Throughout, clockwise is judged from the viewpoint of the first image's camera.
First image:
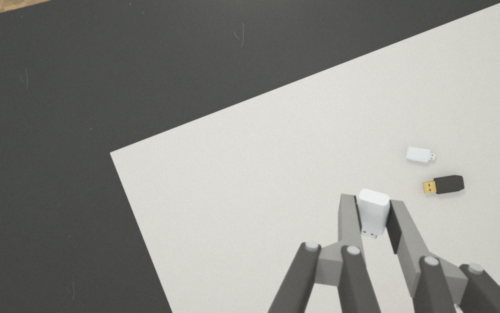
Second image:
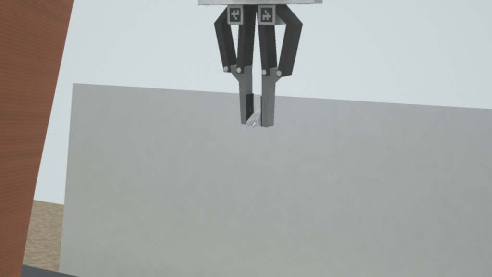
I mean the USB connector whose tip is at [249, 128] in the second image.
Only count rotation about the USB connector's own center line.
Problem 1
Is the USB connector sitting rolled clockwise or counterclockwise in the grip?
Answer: clockwise

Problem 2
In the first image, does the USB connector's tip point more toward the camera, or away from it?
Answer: away
